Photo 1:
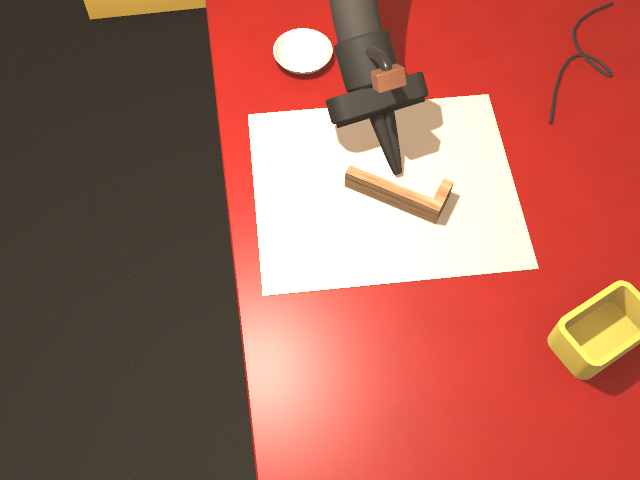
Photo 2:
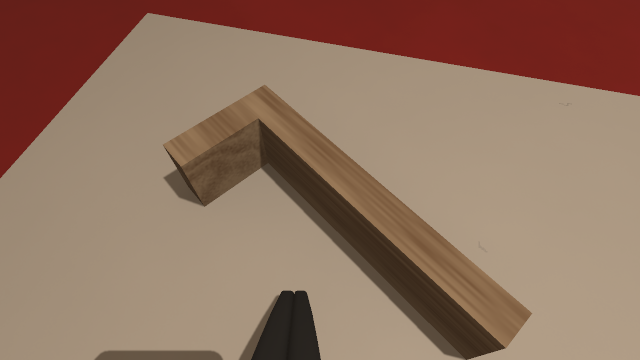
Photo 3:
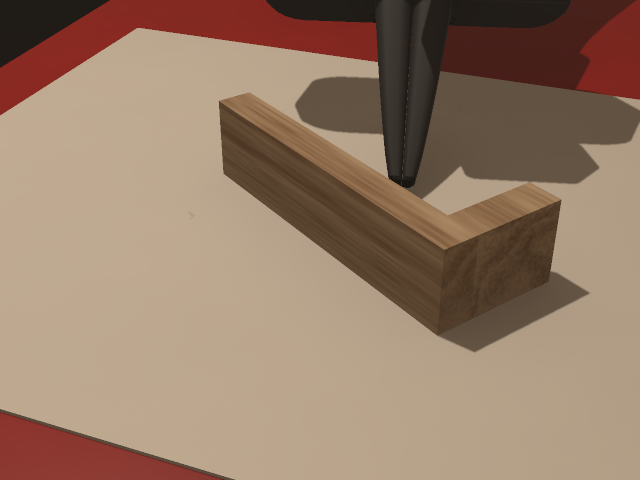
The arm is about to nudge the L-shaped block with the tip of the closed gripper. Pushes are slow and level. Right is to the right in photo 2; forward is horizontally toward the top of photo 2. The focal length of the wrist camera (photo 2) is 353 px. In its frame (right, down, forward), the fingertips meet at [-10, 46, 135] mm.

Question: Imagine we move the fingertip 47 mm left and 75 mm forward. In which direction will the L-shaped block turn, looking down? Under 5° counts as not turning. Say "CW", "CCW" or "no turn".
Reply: CW

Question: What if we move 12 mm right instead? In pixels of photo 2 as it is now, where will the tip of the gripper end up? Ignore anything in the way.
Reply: [325, 298]
